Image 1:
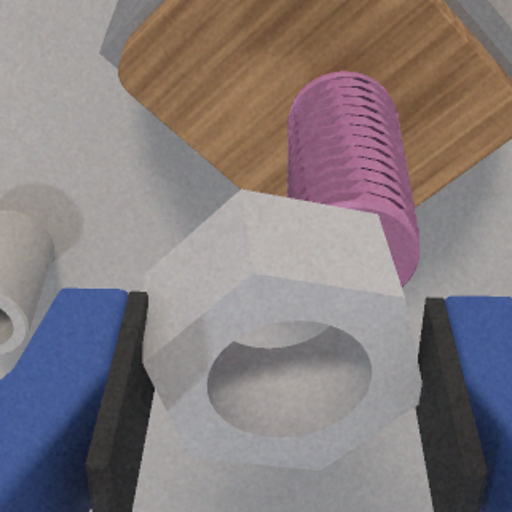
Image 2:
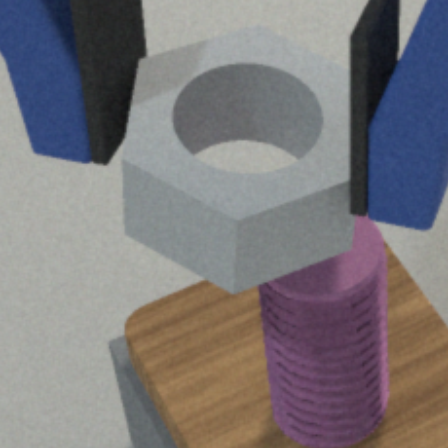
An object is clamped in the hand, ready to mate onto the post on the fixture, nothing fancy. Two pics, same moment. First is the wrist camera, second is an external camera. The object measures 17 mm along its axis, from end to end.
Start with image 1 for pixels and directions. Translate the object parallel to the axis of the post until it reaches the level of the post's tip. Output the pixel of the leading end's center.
(276, 255)

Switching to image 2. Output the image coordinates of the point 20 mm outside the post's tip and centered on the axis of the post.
(314, 157)

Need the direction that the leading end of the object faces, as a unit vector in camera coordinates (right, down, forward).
[-0.17, 0.67, 0.72]

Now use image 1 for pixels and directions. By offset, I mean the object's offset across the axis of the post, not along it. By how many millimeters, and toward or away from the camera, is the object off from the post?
1 mm toward the camera.

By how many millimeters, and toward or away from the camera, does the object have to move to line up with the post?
1 mm away from the camera.

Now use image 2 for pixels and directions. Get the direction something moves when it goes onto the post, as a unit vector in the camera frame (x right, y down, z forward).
[-0.06, 0.70, 0.71]

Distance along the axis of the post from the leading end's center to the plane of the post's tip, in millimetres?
9 mm

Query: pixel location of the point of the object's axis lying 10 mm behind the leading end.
(246, 149)

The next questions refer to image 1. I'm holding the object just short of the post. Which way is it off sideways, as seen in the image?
Left.

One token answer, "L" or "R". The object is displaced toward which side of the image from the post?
L

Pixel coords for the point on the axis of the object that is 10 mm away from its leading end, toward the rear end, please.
(283, 343)

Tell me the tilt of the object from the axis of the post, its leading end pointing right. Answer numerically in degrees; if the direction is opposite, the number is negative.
-7

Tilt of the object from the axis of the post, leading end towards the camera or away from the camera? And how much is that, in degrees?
1° towards

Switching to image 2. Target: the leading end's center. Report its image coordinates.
(244, 193)

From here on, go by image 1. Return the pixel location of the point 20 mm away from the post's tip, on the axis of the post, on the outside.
(362, 353)

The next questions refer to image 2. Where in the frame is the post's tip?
(320, 247)

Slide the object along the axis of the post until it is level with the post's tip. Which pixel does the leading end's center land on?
(248, 231)

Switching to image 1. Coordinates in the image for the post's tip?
(354, 258)

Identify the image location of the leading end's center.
(275, 294)

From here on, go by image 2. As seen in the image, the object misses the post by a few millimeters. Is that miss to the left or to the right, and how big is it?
To the left, 10 mm

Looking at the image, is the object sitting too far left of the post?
Yes
